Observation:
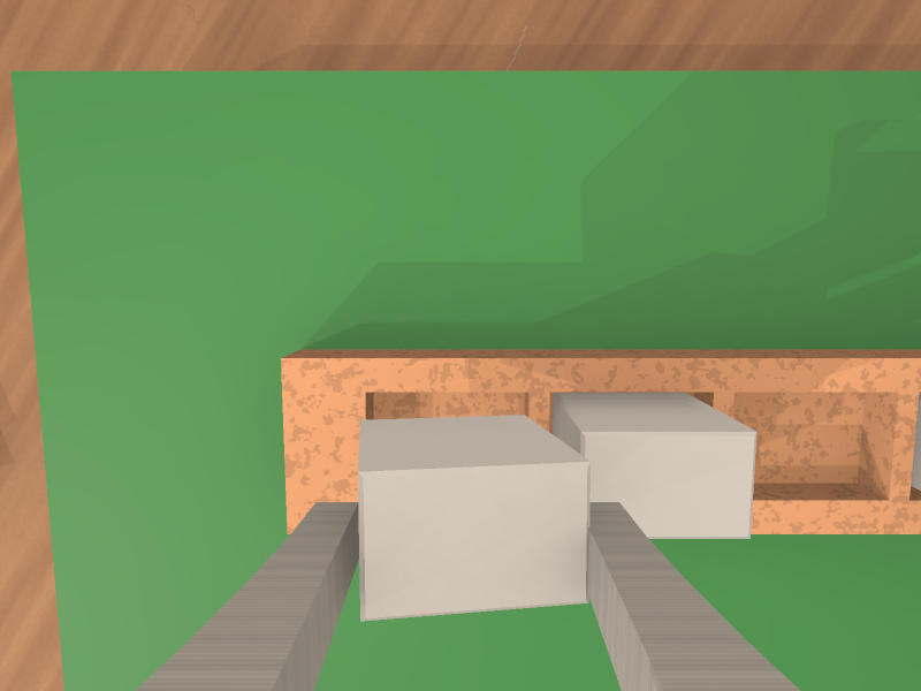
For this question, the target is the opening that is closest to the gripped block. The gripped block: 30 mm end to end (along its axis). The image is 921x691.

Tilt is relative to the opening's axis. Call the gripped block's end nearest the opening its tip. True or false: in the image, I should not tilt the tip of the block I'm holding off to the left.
True

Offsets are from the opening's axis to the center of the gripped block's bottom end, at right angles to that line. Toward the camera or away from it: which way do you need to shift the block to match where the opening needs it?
Away

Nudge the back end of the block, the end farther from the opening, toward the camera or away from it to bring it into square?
Away from it
